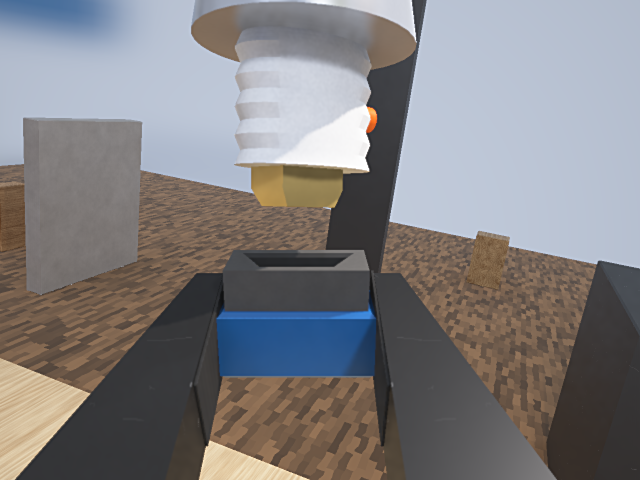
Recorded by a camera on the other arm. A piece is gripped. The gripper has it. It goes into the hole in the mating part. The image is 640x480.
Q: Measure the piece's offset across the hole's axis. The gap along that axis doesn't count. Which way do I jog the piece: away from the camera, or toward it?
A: away

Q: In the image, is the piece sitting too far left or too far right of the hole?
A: Right

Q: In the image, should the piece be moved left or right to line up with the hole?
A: Left

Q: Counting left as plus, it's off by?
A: -2 mm

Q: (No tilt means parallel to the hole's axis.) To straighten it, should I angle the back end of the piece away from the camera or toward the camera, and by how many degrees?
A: Toward the camera, 13 degrees
